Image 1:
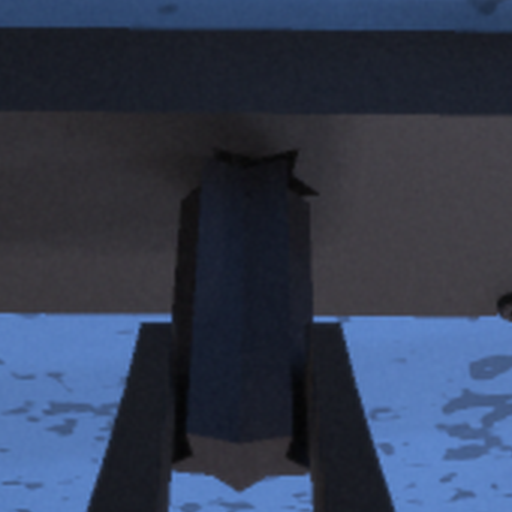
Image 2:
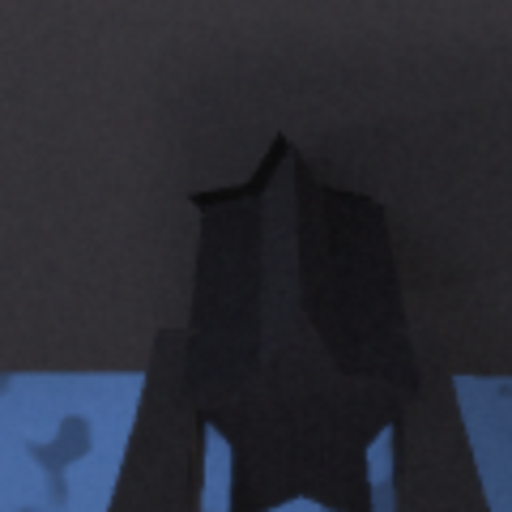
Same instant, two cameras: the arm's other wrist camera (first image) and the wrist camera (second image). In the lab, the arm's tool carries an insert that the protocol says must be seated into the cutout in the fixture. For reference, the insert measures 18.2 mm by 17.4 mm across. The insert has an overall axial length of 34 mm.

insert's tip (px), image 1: (245, 190)
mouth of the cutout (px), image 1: (254, 181)
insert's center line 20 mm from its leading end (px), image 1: (242, 334)
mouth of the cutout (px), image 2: (279, 226)
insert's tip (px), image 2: (293, 234)
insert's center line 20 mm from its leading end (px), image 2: (297, 334)
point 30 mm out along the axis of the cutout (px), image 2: (275, 386)
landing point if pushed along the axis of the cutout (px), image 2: (293, 228)
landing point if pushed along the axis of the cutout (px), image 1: (245, 180)
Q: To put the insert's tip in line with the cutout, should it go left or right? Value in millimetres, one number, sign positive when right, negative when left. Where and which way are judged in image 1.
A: +1.4
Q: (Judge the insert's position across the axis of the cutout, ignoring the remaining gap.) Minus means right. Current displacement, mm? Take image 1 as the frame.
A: 1.4 mm
